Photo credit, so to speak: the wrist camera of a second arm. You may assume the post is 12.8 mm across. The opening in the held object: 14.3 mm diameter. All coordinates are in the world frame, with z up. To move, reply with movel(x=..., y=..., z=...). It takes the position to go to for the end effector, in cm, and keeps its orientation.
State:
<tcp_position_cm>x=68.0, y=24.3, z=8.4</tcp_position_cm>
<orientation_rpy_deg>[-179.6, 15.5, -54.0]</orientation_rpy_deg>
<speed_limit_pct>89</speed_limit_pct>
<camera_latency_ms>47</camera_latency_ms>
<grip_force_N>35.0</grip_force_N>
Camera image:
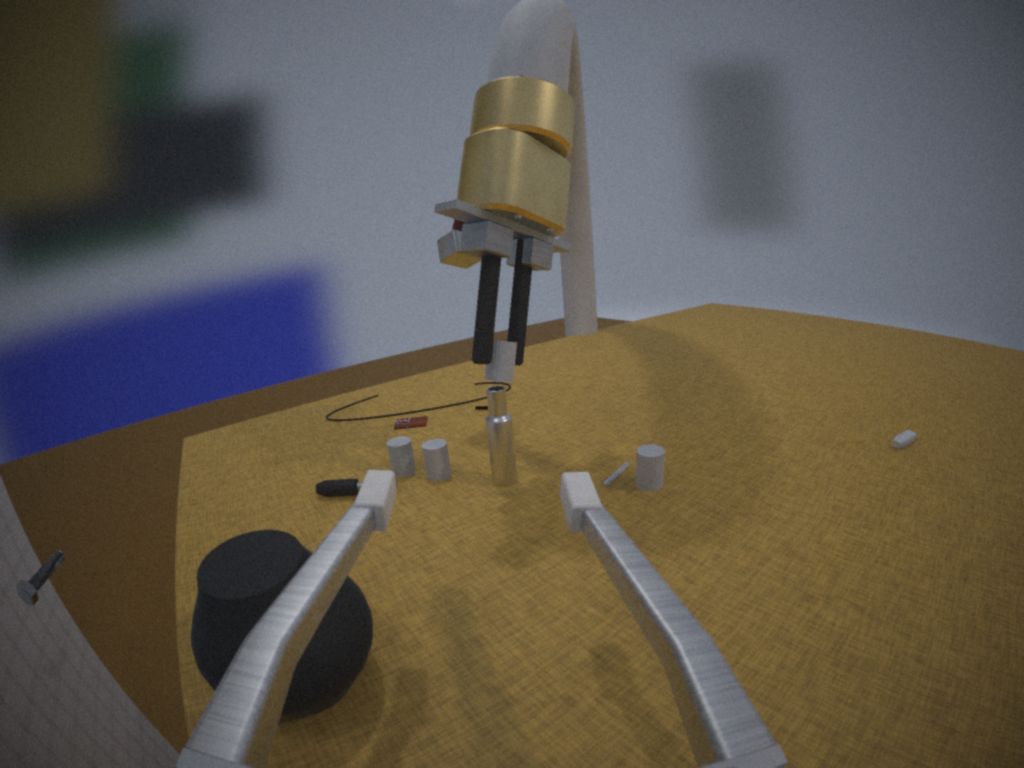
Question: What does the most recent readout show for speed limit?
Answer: 89%
